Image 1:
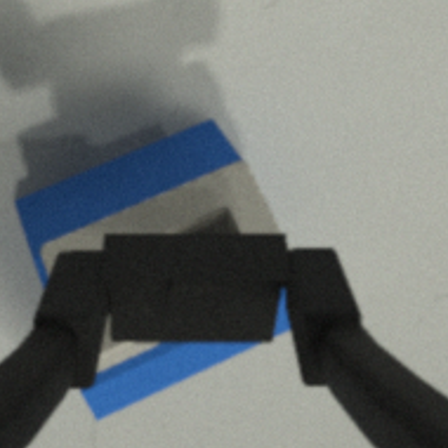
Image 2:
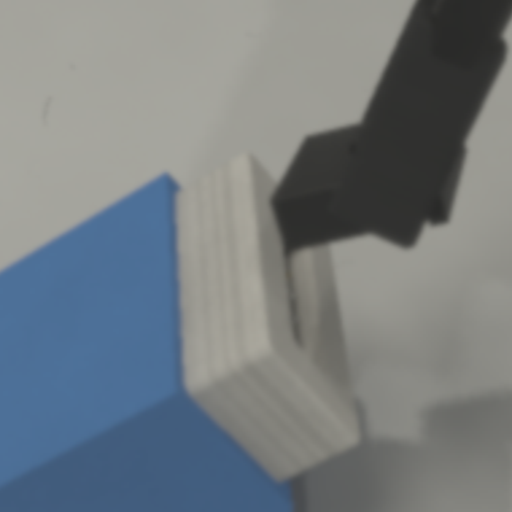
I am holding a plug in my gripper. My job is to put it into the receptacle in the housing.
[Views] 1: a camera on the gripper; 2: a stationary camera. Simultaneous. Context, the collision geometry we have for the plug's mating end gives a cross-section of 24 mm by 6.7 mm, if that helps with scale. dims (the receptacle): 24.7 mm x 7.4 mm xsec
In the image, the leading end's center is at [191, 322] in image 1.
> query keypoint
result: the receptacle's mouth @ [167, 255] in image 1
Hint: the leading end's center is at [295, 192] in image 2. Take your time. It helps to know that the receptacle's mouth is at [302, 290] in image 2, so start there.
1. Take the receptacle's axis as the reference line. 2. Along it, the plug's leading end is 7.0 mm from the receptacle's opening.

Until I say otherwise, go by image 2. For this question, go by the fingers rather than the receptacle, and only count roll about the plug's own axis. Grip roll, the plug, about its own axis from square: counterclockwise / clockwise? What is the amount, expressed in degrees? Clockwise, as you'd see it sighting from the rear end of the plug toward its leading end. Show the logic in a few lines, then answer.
Across its leading end, its midline runs from [286, 165] to [303, 218]
Square in the fingers, that would run from [286, 165] to [303, 218]
So it's rolled about 0°
=> 0°

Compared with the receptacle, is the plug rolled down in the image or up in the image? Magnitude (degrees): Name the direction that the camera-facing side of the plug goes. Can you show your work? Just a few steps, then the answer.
Across its leading end, its midline runs from [286, 165] to [303, 218]
Matched to the receptacle, that would run from [285, 170] to [304, 212]
So it's rolled about 23° up in the image
=> Up, 23°

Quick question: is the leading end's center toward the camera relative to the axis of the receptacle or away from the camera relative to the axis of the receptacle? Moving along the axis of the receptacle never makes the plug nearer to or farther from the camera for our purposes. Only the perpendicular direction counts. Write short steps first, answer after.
Image 2: leading end at [295, 192], receptacle at [302, 290]
Image 1: leading end at [191, 322], receptacle at [167, 255]
Let g be the gap along the axis, d the offset away from image 2's camera, and s the offset downward in image 2
s ≈ -10.5 mm
In image 2 it looks 4.7 mm out along the axis: 0.95 g + 0.3 d + 0.01 s = 4.7
In image 1 it looks 2.9 mm across the axis (right is positive): -0.96 d + 0.29 s = 2.9
Solving: g = 7.0 mm, d = -6.2 mm
=> Toward

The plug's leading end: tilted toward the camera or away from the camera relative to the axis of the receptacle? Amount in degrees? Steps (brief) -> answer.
If it were straight, the plug would be seen about 74° from end-on
It's seen about 76° from end-on
Its rear end leans 76 - 74 = 2° away from the camera, so its leading end points toward the camera
=> Toward, 2°

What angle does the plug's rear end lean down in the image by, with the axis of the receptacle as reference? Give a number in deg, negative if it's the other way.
16
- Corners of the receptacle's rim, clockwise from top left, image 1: [87, 266], [227, 204], [246, 245], [104, 309]
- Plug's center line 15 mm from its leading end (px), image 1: [194, 268]
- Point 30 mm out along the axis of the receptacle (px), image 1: [163, 196]
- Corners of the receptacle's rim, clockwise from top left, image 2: [277, 207], [309, 244], [328, 379], [294, 341]
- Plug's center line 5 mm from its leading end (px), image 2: [336, 182]
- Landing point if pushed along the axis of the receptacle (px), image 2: [244, 220]
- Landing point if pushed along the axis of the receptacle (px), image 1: [191, 331]
